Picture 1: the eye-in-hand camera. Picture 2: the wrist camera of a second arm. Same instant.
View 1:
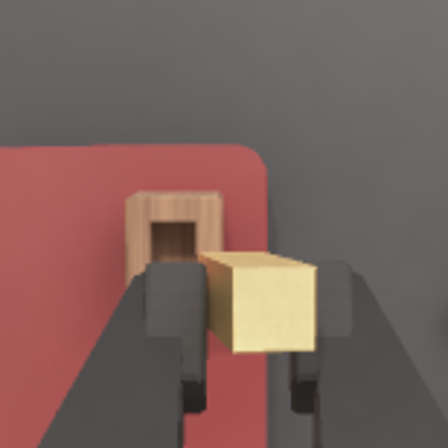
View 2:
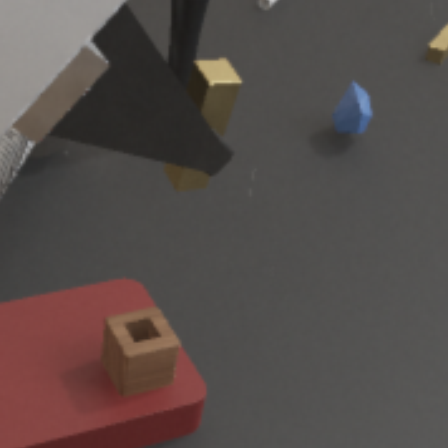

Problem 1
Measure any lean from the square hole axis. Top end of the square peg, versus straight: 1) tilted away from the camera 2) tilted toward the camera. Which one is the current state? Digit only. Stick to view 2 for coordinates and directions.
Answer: 2

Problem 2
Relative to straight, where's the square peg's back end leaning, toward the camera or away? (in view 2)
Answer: It's leaning toward the camera.

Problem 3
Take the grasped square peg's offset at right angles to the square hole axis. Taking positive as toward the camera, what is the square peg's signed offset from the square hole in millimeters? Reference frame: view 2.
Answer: +8.6 mm

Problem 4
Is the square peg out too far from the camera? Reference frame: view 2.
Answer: No

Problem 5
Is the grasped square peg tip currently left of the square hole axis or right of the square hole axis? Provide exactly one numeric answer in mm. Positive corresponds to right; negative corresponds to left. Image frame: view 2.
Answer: 5.3
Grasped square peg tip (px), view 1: [230, 285]
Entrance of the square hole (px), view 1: [173, 244]
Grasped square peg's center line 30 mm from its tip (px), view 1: [273, 308]
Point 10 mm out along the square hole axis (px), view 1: [169, 250]
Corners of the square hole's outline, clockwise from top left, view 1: [149, 220], [196, 220], [197, 268], [149, 268]
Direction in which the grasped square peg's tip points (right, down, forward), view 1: [-0.14, -0.14, 0.98]
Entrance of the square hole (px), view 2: [142, 330]
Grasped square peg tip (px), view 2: [184, 179]
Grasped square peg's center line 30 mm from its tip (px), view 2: [216, 75]
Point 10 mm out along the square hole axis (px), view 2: [145, 302]
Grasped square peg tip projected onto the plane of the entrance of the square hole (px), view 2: [158, 354]
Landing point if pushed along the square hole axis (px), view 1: [232, 241]
